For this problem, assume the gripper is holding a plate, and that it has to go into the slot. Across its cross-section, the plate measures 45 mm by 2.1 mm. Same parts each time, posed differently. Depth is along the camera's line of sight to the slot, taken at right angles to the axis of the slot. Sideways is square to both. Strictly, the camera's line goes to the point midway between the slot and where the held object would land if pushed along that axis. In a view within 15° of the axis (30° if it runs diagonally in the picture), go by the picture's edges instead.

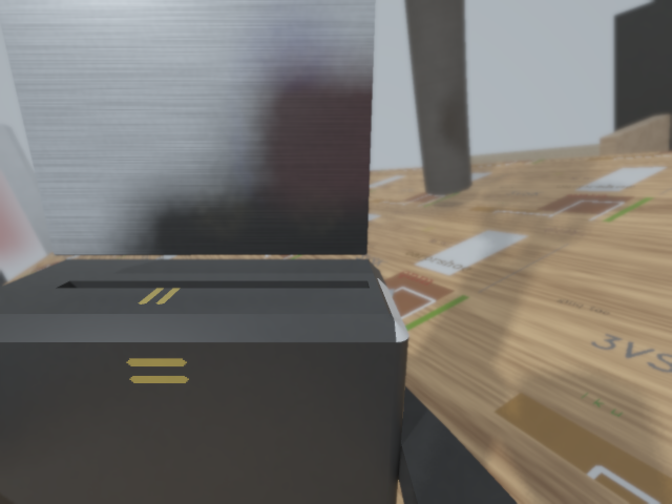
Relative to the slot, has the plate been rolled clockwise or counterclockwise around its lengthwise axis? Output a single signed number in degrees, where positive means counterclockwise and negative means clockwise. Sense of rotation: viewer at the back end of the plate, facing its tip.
0.0
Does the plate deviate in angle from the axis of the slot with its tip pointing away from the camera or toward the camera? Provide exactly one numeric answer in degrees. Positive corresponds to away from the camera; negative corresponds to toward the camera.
+0.1
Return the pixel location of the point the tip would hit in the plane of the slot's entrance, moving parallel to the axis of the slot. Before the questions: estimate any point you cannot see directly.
x=215, y=284
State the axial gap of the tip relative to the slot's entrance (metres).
0.0048 m

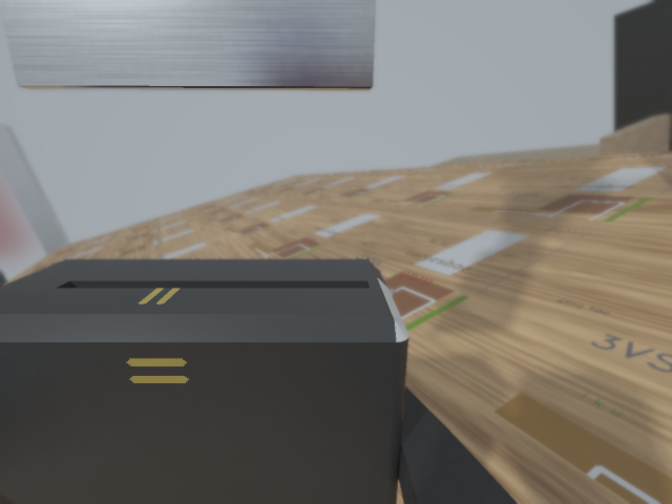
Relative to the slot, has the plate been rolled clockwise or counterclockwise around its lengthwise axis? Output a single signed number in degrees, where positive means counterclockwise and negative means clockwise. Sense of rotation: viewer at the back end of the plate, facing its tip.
0.0
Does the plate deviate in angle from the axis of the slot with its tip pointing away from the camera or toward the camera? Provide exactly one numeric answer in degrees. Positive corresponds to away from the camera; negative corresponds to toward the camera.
-0.2
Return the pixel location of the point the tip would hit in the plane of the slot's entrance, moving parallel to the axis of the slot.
x=216, y=283
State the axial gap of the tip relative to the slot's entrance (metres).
0.0269 m

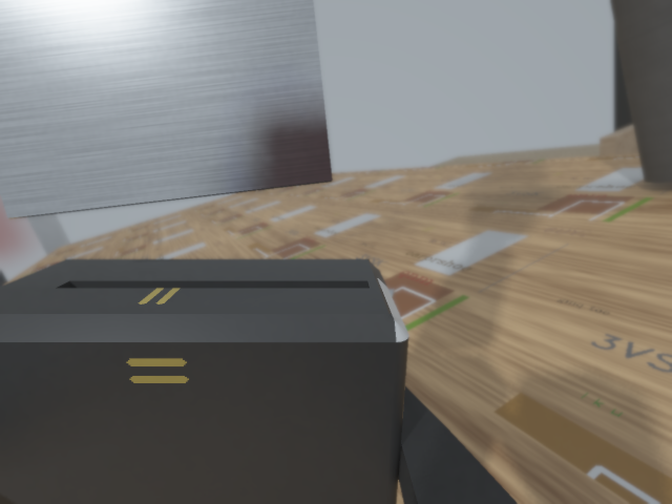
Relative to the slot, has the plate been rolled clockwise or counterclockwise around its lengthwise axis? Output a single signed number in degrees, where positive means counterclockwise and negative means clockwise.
+1.3
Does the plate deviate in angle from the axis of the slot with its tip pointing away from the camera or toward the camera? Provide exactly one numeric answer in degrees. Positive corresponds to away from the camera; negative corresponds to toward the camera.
-6.2
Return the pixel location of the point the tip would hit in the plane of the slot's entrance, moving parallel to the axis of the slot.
x=183, y=284
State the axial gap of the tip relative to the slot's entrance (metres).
0.0126 m

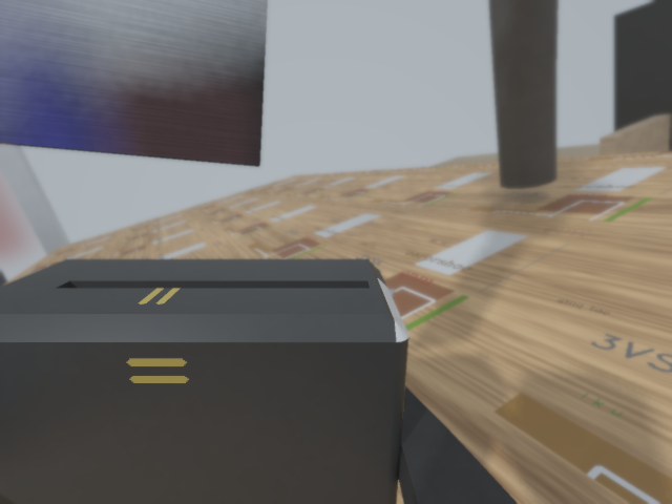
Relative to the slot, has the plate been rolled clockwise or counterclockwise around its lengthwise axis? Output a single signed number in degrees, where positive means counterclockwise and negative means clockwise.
+18.6
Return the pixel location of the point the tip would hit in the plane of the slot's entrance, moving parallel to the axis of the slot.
x=110, y=288
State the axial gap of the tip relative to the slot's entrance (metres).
0.0191 m

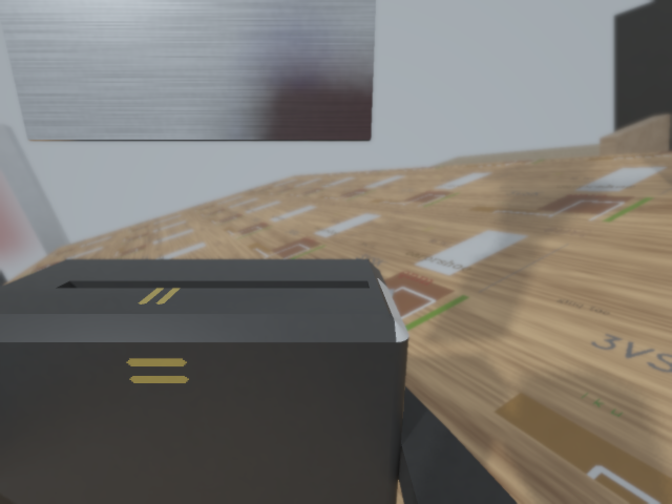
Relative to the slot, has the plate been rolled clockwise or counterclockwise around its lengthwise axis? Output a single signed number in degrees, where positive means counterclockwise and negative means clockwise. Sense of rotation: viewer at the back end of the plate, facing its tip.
0.0
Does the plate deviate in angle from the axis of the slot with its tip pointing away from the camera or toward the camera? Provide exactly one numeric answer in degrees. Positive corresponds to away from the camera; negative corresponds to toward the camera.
0.0
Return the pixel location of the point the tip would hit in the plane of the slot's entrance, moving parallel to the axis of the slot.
x=215, y=284
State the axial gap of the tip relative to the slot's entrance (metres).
0.0204 m
